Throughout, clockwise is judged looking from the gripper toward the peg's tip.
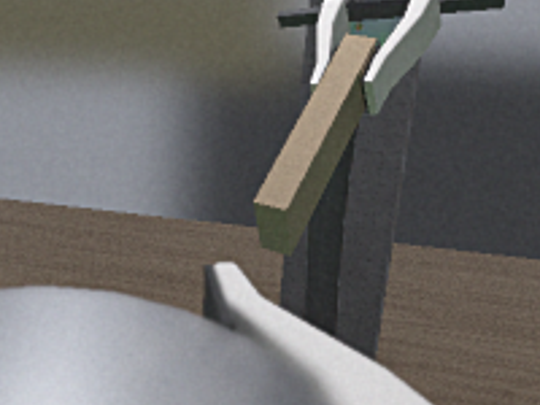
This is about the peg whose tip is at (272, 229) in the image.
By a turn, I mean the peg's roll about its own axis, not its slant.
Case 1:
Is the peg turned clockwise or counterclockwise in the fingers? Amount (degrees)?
11 degrees counterclockwise
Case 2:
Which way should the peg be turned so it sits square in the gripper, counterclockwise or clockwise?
Clockwise
